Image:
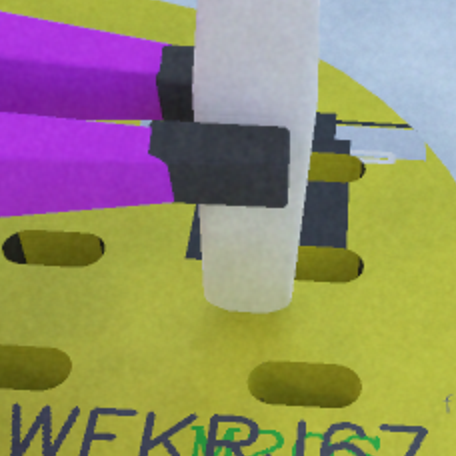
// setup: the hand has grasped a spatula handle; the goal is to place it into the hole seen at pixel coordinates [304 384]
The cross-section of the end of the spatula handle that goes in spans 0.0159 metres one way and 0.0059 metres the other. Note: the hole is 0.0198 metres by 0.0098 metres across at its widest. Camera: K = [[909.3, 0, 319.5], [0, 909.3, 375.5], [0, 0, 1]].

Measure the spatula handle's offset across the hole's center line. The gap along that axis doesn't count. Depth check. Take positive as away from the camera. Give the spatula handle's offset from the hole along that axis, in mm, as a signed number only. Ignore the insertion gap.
+18.4
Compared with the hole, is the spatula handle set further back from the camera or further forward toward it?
Further back
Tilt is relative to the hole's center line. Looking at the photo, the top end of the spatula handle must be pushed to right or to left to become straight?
left
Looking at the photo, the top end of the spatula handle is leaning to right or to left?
right
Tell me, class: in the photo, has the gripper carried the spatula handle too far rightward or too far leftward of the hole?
It has carried it too far leftward.
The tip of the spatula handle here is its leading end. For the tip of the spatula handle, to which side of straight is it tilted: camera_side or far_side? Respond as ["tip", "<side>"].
["tip", "far_side"]
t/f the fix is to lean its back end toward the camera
false
